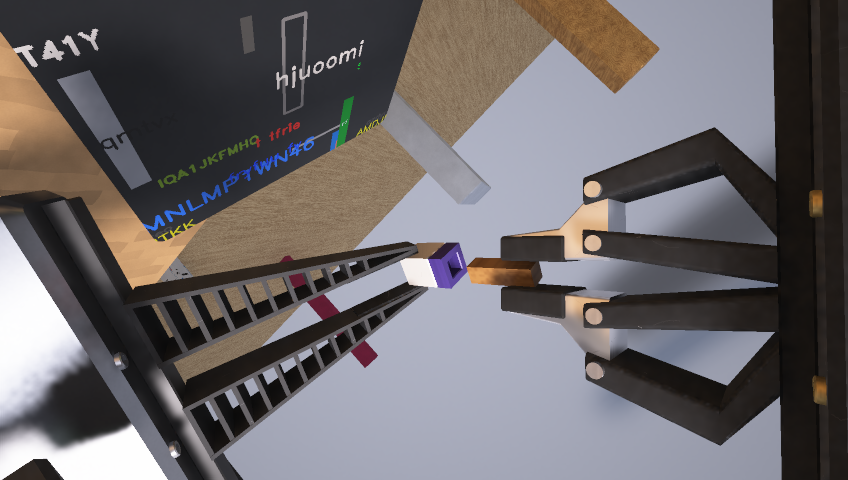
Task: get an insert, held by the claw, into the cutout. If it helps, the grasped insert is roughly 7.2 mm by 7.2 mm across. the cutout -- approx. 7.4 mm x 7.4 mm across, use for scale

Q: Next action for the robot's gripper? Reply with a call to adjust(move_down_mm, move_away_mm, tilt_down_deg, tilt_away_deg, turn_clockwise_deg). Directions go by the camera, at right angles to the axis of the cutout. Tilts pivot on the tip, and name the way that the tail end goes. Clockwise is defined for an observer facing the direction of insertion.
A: adjust(-1.6, 2.5, 0, 0, 0)
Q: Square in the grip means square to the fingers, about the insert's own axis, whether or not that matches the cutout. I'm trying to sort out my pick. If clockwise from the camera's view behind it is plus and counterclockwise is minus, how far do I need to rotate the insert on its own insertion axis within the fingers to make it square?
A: 28°
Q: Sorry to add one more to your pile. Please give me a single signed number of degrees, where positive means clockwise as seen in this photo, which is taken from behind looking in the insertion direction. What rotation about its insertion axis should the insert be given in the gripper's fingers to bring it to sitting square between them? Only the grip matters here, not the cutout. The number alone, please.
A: 28
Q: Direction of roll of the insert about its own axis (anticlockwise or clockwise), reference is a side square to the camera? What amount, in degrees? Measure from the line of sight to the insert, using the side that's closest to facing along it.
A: Anticlockwise, 33°
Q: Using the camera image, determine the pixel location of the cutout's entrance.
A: (455, 265)
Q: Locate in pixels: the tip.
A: (473, 270)
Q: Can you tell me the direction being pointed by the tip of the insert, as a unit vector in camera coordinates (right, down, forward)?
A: [-0.76, 0.01, 0.65]
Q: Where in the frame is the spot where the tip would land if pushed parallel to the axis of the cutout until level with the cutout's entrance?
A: (451, 269)
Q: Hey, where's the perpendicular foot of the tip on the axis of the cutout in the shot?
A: (477, 266)
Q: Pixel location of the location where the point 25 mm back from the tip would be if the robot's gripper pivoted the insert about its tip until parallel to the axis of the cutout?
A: (535, 273)
